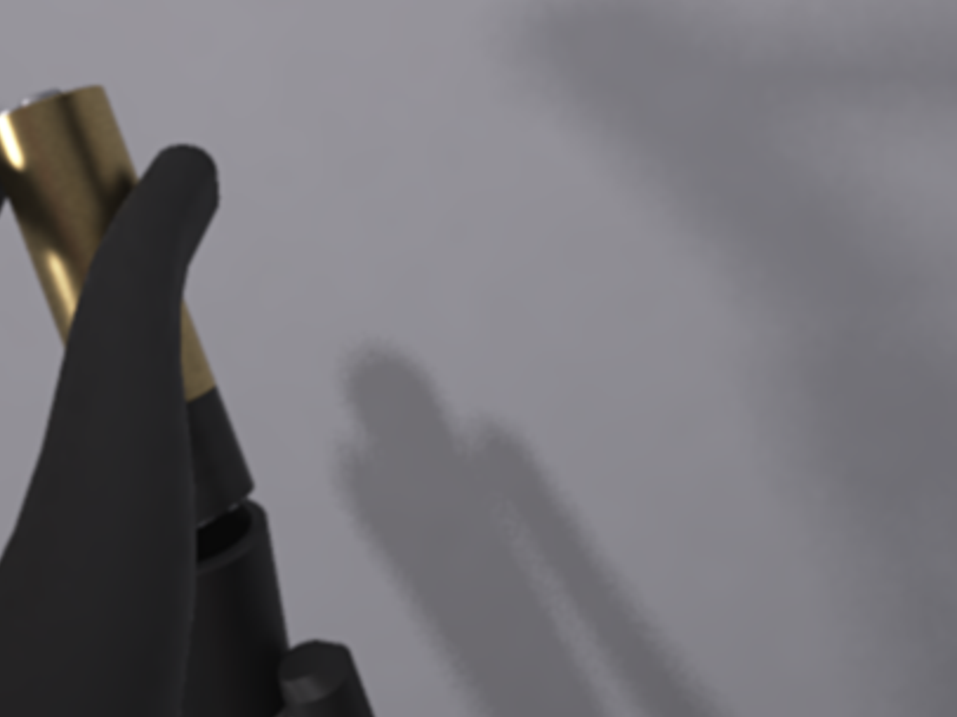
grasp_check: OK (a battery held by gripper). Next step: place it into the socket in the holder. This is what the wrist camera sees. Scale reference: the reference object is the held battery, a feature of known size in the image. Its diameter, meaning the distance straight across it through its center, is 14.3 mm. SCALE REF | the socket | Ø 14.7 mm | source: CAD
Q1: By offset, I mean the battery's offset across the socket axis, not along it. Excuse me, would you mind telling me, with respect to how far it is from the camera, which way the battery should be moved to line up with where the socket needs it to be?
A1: Farther from the camera

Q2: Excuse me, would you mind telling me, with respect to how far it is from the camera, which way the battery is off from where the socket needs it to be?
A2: Too near the camera

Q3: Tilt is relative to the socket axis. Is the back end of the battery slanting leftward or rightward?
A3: It slants leftward.

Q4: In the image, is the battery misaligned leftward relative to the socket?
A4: No

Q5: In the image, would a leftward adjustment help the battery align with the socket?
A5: Yes

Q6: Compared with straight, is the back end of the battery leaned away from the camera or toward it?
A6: Away from the camera
